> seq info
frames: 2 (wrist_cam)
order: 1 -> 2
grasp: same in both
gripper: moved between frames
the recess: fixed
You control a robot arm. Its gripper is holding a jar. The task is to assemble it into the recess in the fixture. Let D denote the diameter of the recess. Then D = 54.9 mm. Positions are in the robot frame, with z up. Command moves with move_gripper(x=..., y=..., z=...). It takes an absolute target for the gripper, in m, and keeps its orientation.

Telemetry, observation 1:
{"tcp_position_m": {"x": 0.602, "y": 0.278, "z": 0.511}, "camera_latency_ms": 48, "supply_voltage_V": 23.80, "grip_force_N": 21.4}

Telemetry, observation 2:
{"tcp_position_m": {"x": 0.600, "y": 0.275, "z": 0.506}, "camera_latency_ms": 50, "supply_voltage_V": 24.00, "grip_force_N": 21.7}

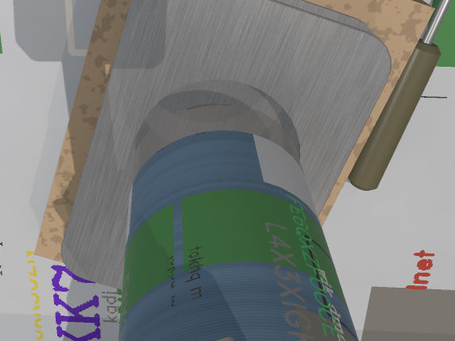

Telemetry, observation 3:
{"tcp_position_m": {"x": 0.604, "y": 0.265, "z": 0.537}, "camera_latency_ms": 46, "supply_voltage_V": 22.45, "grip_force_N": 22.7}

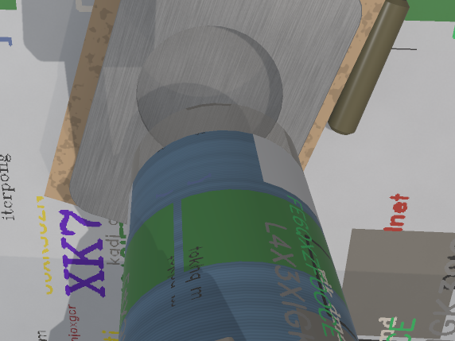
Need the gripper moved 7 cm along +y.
move_gripper(x=0.604, y=0.335, z=0.537)
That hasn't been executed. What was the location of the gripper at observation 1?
{"x": 0.602, "y": 0.278, "z": 0.511}
